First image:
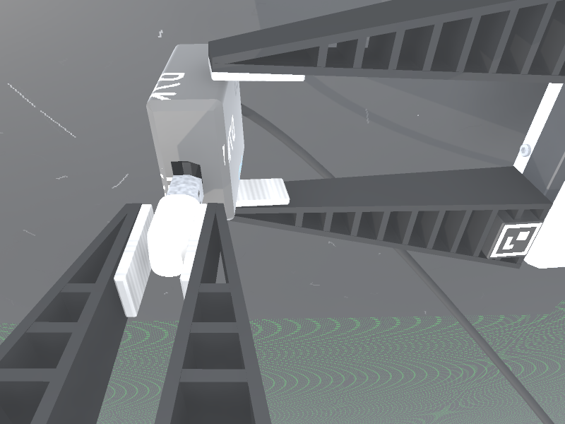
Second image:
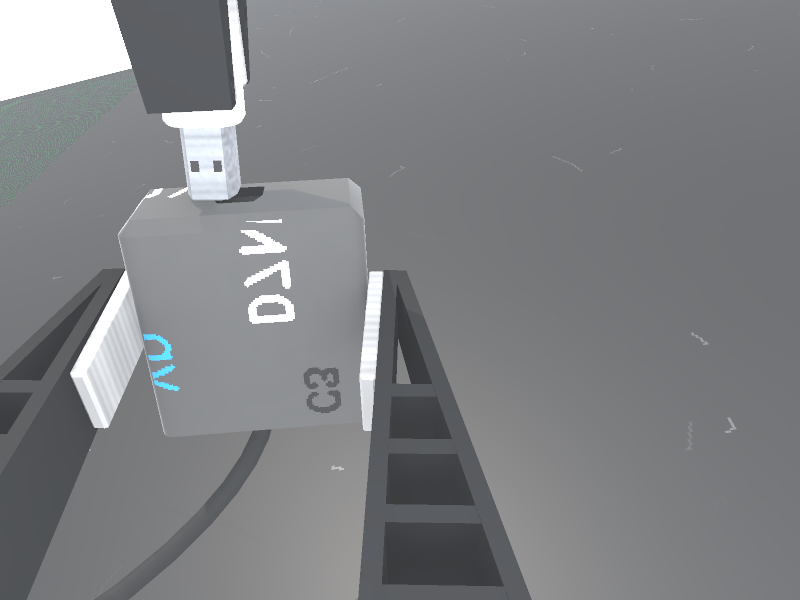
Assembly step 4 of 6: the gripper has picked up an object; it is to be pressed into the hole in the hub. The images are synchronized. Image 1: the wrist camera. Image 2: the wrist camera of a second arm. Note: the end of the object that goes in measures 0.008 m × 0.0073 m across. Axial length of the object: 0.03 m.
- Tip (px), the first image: (189, 187)
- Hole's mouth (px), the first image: (187, 174)
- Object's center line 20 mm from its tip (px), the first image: (175, 233)
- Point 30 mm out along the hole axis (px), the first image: (164, 251)
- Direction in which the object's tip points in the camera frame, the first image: [0.01, -0.59, 0.81]
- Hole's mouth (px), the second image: (237, 194)
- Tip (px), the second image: (213, 193)
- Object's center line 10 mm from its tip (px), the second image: (206, 133)
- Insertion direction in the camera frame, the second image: [0.03, 0.89, 0.46]
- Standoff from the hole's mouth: 0 mm
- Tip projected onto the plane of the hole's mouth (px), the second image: (214, 196)
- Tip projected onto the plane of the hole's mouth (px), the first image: (189, 186)
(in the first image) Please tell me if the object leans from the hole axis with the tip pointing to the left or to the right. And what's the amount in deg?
Right, 1°
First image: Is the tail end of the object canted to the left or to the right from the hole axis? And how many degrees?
Left, 1°
